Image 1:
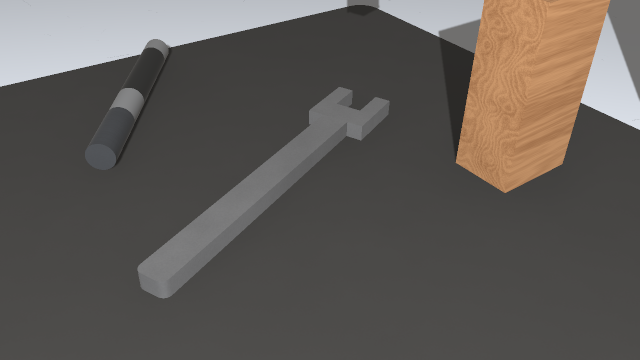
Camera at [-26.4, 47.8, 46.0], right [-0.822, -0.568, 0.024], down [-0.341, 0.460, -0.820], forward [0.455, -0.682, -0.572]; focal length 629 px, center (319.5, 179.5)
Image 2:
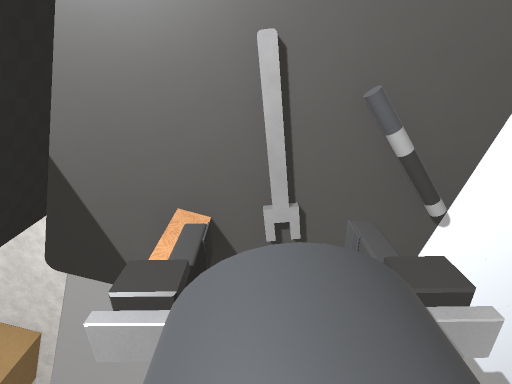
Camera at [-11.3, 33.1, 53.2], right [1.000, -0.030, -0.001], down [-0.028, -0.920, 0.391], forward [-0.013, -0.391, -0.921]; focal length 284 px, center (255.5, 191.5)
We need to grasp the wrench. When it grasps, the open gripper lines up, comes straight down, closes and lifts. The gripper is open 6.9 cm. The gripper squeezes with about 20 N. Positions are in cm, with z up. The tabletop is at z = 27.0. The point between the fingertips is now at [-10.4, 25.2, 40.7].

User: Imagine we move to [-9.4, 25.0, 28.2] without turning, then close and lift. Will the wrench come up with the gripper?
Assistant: No.

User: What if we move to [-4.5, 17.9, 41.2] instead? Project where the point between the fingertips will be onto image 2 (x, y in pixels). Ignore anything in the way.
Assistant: [377, 344]

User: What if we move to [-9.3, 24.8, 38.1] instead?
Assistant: [293, 221]

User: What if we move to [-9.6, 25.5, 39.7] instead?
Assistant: [291, 223]

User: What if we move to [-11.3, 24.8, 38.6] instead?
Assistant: [260, 225]

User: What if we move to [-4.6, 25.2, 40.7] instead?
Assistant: [390, 234]

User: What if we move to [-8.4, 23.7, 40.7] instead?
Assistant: [316, 261]

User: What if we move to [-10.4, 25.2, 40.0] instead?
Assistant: [277, 231]

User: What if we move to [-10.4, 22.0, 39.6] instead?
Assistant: [277, 273]
